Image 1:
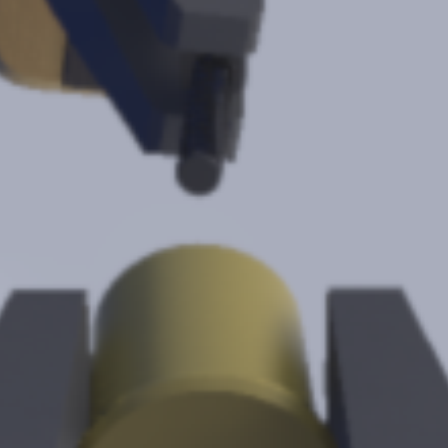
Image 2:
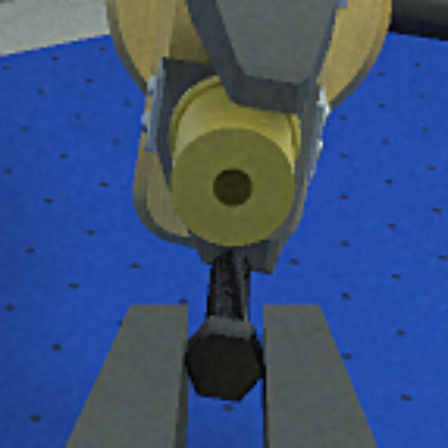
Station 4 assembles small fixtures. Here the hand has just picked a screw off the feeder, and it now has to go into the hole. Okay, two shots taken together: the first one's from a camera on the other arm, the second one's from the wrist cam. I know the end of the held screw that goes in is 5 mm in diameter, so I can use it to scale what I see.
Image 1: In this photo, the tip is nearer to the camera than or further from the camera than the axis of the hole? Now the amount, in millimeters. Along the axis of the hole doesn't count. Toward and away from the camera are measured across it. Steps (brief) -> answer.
Image 1: tip at [198, 176], hole at [197, 336]
Image 2: tip at [230, 266], hole at [232, 187]
Let g be the gap along the axis, d the offset away from image 1's camera, and s the offset to the right in image 1
s ≈ 1.2 mm
In image 1 it looks 16.4 mm out along the axis: 0.51 g - 0.86 d + 0.01 s = 16.4
In image 2 it looks 0.0 mm across the axis (right is positive): -0.98 d + 0.19 s = 0.0
Solving: g = 32.5 mm, d = 0.2 mm
Final answer: further, 0.2 mm
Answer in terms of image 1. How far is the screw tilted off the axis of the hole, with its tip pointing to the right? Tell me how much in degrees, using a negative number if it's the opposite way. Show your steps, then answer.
Tip at [198, 176]
30 mm back along its center line: [213, 69]
If it were straight, that would be at [189, 64]
The difference has a component of 23.0 px to the right
At about 8.57 px/mm, that's 23.0 / 8.57 = 2.7 mm
Its rear end leans asin(2.7 / 30) = 5° that way, so its tip points to the left
Final answer: -5
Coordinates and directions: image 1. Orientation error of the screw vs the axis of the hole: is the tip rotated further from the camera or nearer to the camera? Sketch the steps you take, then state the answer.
Tip at [198, 176]
30 mm back along its center line: [213, 69]
If it were straight, that would be at [189, 64]
The difference has a component of 6.6 px further from the camera
At about 7.97 px/mm, that's 6.6 / 7.97 = 0.8 mm
Its rear end leans asin(0.8 / 30) = 2° that way, so its tip points nearer to the camera
Final answer: nearer
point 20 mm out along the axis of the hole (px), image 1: [190, 231]
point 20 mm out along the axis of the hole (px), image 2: [231, 238]
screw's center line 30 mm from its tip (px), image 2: [224, 352]
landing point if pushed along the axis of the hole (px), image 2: [233, 179]
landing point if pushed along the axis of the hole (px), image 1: [210, 337]
